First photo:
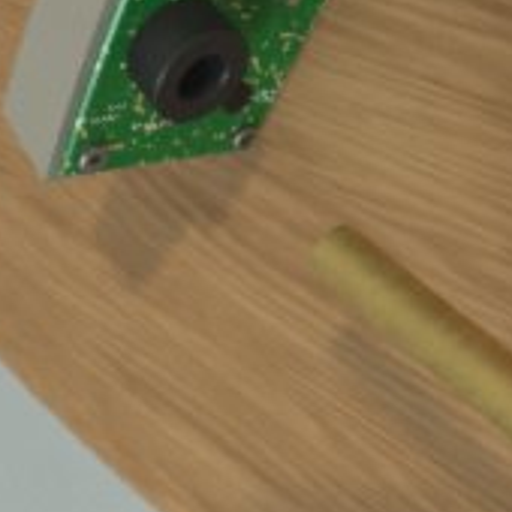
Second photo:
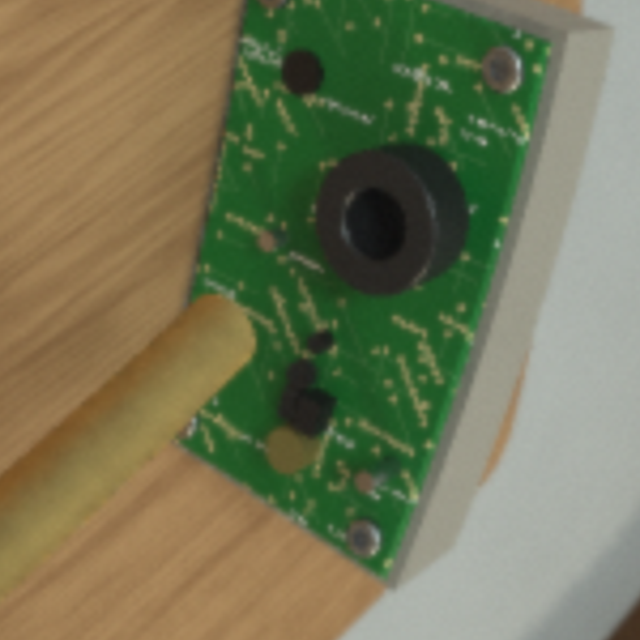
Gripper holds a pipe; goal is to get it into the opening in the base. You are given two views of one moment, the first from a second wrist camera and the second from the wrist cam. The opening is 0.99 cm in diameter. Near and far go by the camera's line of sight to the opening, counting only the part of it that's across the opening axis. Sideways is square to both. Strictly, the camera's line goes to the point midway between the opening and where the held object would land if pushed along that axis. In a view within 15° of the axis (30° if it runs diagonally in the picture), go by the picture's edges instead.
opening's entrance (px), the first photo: (203, 79)
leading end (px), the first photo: (336, 251)
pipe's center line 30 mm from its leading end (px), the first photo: (473, 364)
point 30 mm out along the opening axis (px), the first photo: (298, 191)
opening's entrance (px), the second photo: (373, 224)
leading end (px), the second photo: (220, 330)
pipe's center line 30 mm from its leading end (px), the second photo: (65, 478)
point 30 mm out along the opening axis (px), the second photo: (257, 262)
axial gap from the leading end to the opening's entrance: 45 mm
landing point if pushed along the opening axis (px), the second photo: (405, 260)
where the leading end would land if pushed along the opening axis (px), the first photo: (181, 67)

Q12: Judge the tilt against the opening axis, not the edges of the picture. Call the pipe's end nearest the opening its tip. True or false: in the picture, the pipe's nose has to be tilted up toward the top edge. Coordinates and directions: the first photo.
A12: True

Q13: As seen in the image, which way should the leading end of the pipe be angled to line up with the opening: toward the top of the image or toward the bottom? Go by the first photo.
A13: top

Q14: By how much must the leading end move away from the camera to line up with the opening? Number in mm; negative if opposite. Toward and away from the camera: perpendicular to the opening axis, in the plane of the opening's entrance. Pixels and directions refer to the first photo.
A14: 7

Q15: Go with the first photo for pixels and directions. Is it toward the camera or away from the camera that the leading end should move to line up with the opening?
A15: away

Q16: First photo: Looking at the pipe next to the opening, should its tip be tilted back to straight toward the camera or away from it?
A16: Its tip should be tilted back toward the camera.

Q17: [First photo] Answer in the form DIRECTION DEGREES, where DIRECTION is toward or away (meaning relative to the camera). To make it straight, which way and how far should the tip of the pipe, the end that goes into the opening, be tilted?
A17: toward 15.5

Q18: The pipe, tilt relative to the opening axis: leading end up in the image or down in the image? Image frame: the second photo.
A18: up

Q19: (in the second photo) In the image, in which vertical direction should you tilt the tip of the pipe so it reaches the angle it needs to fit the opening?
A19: Down

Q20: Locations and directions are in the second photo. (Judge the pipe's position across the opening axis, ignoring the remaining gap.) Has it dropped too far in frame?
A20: Yes

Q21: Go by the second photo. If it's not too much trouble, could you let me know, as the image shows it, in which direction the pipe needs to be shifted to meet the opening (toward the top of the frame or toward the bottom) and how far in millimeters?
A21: Toward the top of the frame, 6 mm
